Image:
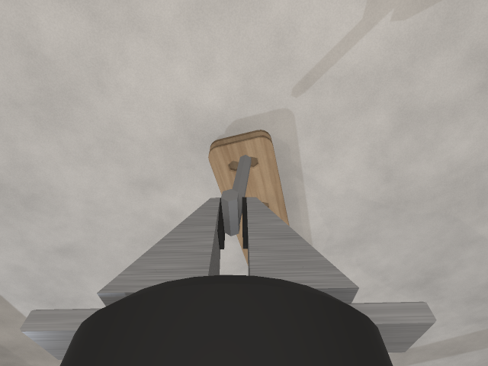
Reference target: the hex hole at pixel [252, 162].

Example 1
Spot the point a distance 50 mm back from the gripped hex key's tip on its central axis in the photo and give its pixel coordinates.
(232, 223)

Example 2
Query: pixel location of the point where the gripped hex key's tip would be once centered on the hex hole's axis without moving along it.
(253, 174)

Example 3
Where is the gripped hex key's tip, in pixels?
(245, 159)

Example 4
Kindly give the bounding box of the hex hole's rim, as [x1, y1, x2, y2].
[246, 157, 258, 167]

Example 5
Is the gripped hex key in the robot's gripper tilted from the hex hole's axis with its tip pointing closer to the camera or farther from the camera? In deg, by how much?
Closer, 5 degrees

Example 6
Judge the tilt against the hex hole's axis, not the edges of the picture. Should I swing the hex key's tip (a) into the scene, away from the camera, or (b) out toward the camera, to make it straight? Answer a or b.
a

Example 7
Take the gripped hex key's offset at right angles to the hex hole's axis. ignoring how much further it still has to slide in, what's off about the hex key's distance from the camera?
it's too close

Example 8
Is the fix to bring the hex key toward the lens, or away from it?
Away from the lens, 10.7 mm.

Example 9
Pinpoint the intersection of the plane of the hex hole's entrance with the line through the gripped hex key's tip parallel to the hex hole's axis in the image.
(245, 148)

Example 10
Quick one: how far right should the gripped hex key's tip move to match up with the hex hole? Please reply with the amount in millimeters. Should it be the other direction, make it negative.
+4.1

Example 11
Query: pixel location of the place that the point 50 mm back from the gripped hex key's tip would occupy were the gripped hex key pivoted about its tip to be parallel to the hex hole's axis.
(248, 215)

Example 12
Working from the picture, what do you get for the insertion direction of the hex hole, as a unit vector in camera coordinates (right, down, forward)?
[-0.02, -0.56, 0.83]

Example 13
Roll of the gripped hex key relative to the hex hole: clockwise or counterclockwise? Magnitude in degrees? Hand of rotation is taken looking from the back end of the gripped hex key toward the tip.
Clockwise, 13 degrees

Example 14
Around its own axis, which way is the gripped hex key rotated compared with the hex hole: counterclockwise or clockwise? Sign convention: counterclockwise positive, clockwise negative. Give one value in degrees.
-13

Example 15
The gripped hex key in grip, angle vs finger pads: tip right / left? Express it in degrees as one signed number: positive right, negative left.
+8

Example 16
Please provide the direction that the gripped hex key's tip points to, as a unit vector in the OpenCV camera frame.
[0.13, -0.64, 0.76]

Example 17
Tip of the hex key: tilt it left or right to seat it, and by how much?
Left by 9°

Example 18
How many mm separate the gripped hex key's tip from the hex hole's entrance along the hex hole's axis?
14.3 mm
